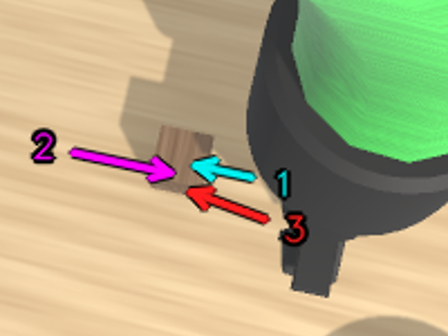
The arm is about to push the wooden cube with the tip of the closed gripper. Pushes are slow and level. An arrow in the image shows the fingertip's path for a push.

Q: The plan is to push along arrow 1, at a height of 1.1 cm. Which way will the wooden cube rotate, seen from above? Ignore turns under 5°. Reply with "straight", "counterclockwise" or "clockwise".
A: straight
